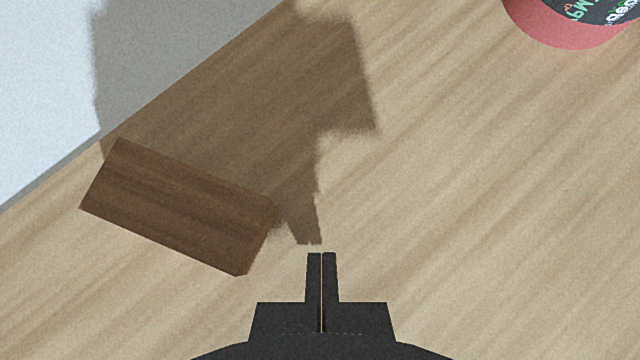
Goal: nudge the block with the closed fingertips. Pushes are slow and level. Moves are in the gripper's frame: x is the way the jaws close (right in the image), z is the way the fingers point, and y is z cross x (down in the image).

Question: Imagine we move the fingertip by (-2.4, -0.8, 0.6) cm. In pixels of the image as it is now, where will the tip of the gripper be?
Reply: (250, 234)

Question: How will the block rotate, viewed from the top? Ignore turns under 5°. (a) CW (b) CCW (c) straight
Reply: c
